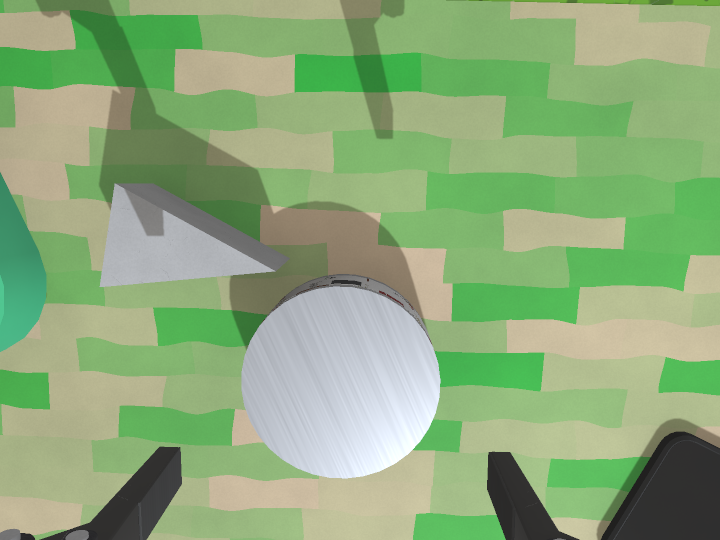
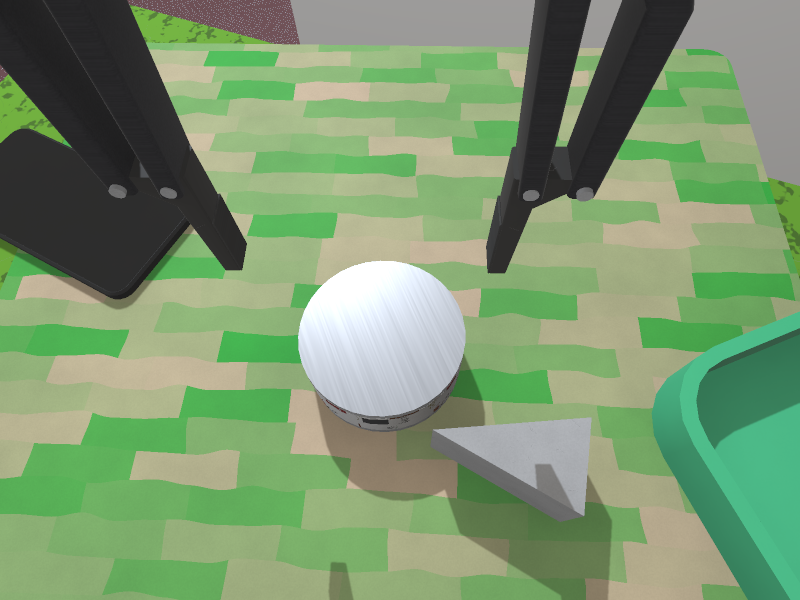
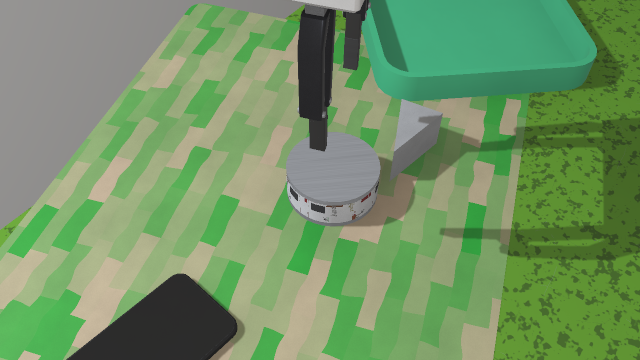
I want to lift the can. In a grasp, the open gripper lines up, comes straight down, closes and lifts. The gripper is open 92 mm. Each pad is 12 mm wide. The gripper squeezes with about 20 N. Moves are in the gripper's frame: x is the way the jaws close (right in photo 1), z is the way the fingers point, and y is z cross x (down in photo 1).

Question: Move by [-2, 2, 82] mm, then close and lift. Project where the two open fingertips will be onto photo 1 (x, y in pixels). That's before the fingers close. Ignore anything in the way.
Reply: [236, 381] and [446, 384]

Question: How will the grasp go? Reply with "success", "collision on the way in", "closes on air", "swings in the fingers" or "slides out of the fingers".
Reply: success

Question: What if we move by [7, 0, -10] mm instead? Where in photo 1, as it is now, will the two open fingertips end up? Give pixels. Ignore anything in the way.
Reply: [194, 483] and [520, 488]

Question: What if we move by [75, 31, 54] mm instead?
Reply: [416, 478] and [651, 482]
